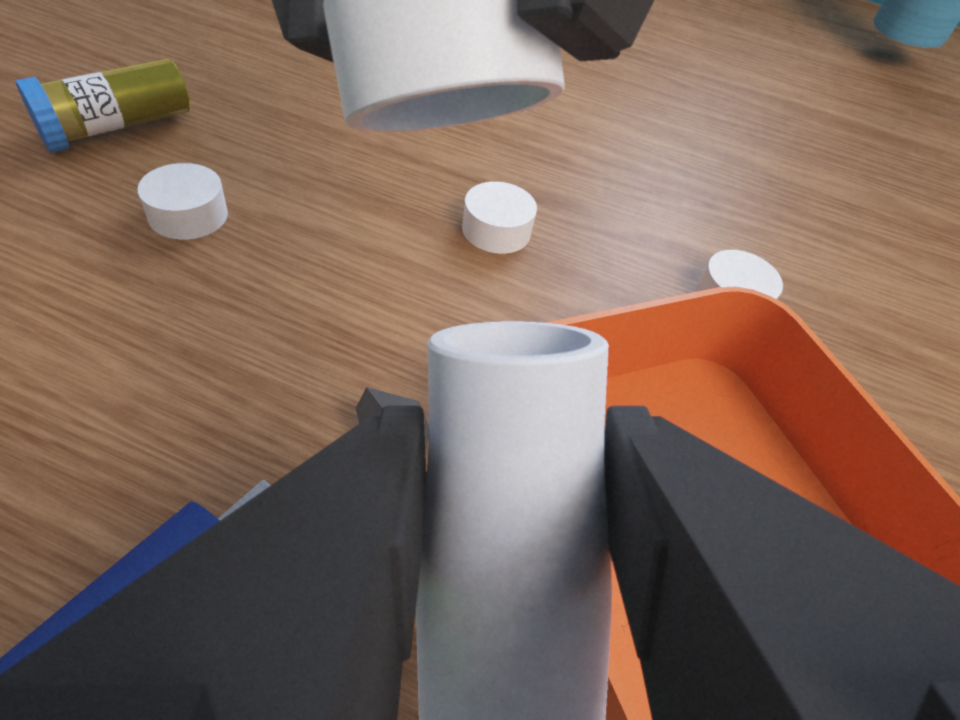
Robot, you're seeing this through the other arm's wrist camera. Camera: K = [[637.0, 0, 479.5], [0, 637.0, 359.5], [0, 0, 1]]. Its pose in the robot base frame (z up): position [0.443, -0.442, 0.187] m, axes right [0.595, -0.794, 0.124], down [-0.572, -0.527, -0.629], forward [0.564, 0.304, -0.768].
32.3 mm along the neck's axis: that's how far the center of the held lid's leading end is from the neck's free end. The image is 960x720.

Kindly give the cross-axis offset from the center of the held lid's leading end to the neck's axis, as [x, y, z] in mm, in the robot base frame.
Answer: [0.4, -10.3, 5.3]
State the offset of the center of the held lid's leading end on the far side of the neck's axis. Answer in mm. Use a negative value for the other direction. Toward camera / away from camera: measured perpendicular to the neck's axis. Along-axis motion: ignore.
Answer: 7.1
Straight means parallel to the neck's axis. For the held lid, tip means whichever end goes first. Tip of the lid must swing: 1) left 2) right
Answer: 1
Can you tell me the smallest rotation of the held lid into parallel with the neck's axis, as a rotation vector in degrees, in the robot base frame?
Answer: [7, 2, -5]
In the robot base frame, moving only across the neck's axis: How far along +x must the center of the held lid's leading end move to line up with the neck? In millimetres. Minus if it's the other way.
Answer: 0.4
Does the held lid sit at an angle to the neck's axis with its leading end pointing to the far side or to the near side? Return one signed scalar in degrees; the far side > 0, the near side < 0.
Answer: -2
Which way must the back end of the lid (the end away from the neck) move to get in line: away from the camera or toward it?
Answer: Toward it
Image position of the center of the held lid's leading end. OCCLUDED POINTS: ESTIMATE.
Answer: [455, 109]
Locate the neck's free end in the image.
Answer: [517, 338]
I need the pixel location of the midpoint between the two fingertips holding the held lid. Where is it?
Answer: [447, 50]
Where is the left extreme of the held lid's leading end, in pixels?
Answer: [347, 127]
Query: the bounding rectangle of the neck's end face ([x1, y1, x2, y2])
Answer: [431, 321, 604, 359]
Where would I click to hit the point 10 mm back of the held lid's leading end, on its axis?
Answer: [444, 35]
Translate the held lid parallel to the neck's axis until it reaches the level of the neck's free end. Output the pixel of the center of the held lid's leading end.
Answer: [457, 328]
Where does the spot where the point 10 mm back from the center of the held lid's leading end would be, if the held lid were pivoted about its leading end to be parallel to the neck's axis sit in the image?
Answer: [454, 34]
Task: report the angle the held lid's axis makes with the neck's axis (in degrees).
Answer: 9°
